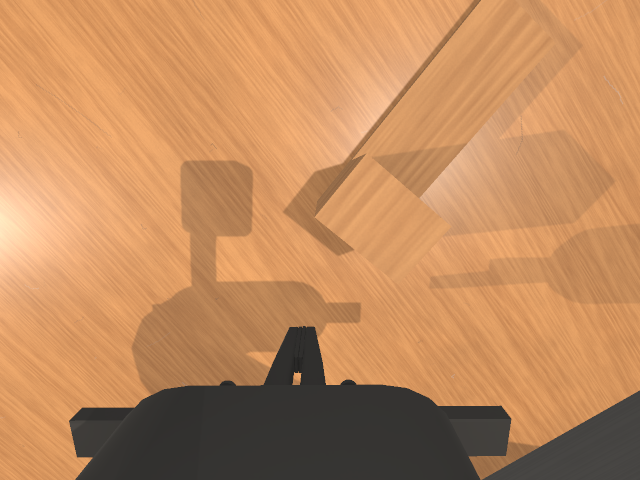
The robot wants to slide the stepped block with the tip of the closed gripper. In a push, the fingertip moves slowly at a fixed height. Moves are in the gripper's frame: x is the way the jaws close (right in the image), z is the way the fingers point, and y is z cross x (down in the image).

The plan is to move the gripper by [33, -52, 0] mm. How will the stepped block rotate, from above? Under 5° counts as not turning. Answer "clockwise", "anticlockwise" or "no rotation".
no rotation

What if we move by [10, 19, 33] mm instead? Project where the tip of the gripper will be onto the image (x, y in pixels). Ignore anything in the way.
[323, 333]

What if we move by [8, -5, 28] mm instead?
[320, 300]
